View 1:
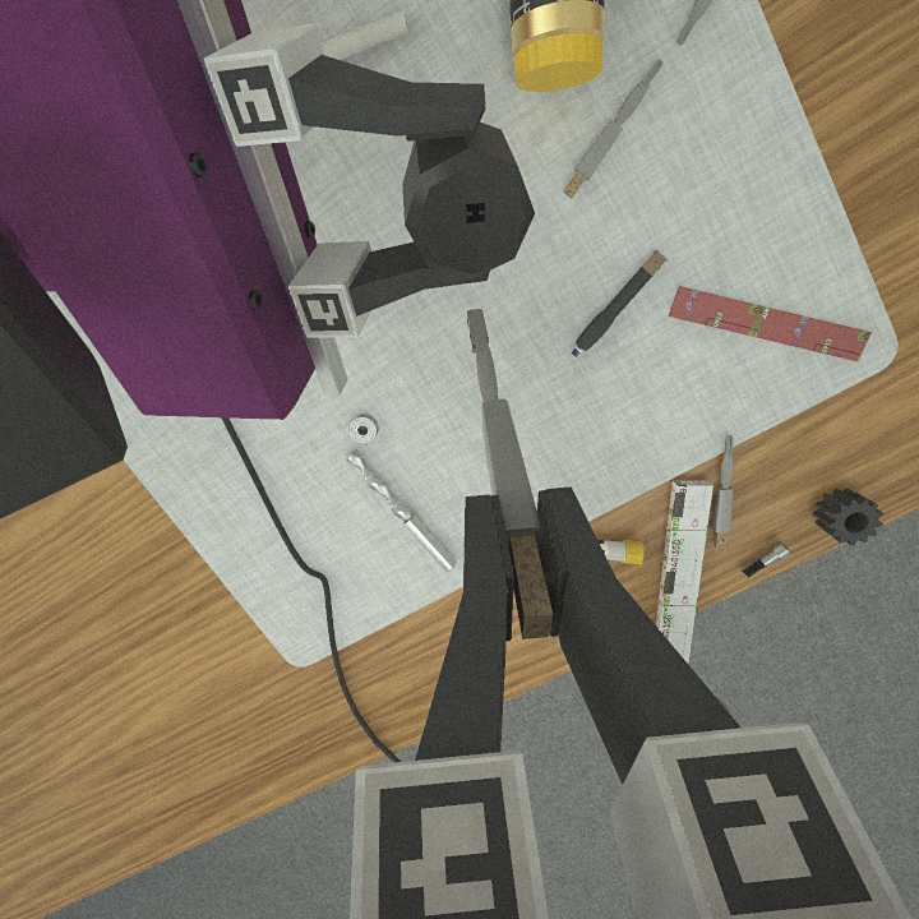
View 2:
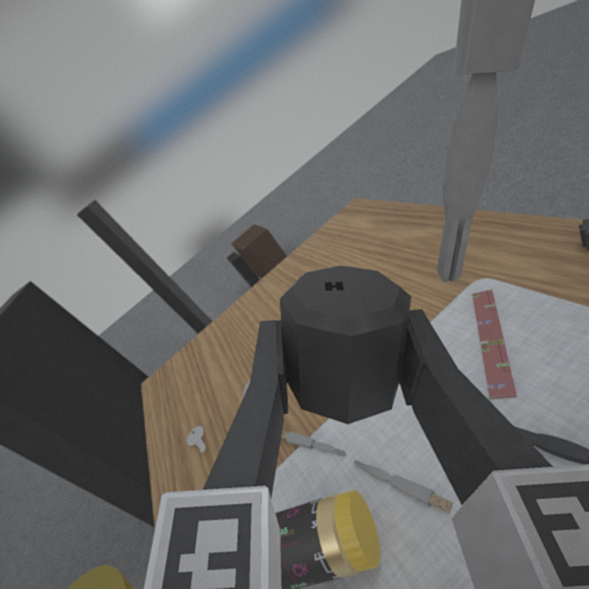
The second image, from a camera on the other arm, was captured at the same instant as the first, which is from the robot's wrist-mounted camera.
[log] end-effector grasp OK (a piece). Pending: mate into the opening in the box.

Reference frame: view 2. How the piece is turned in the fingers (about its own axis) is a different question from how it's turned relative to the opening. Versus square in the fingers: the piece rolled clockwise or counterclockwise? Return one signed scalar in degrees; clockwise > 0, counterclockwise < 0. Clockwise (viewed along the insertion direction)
0

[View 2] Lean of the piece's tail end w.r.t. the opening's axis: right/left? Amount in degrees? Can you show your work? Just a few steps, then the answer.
Tip at (447, 279)
30 mm back along its center line: (474, 129)
If it were straight, that would be at (475, 129)
The difference has a component of 1.3 px left
At about 6.21 px/mm, that's 1.3 / 6.21 = 0.2 mm
Its tail end leans asin(0.2 / 30) = 0° that way
So: 0 degrees

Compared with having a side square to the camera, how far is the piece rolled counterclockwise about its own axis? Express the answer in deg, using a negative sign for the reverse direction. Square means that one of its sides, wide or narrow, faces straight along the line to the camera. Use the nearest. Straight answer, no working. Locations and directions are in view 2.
+23
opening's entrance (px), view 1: (475, 213)
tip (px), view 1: (474, 313)
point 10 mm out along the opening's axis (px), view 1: (481, 233)
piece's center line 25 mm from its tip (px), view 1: (486, 374)
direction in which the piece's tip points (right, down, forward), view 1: [-0.07, -0.72, 0.69]
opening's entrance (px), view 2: (334, 286)
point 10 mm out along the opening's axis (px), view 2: (334, 244)
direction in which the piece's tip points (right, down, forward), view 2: [0.06, 0.88, 0.48]
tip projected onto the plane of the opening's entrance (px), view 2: (446, 286)
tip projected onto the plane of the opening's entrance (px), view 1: (473, 310)
